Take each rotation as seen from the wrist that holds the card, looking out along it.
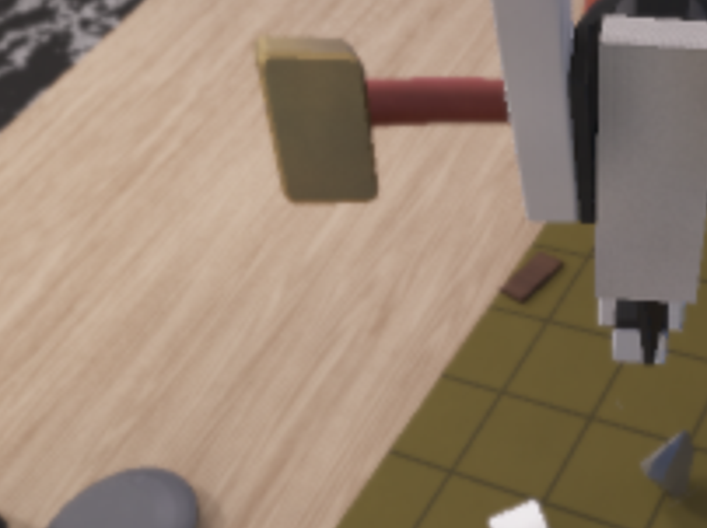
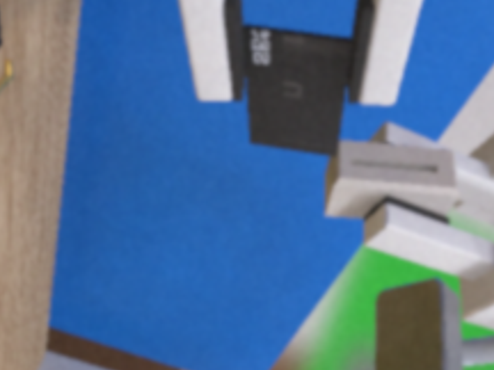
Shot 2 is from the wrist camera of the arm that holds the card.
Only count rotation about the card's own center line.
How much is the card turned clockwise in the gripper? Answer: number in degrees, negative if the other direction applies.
10
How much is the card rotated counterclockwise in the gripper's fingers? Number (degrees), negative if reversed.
-10
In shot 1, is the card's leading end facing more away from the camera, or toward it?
toward
